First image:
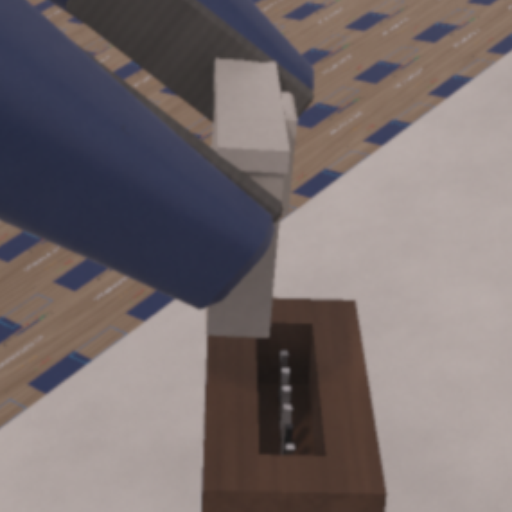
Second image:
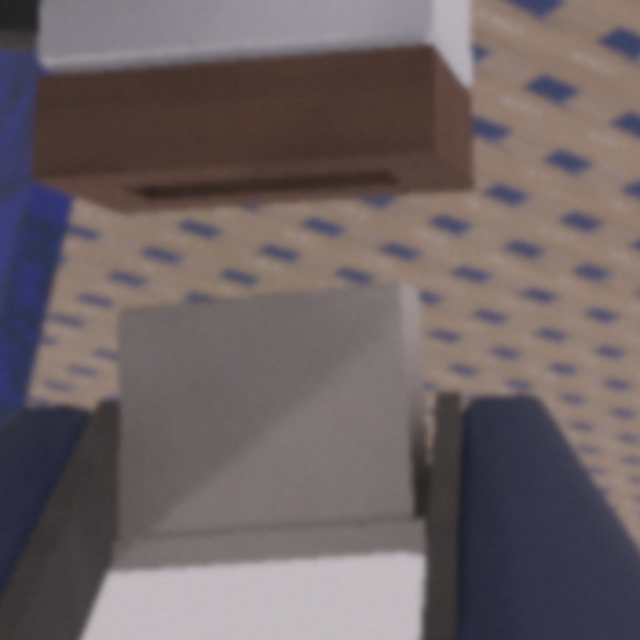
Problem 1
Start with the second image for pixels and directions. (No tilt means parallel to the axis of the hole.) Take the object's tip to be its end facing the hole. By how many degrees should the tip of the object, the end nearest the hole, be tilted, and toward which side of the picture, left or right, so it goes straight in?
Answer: 3° to the right

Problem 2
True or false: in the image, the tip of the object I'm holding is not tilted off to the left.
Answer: False

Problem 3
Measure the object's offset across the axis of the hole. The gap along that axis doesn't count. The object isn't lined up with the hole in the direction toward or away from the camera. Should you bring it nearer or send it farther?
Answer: Farther

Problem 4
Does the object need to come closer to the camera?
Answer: No.
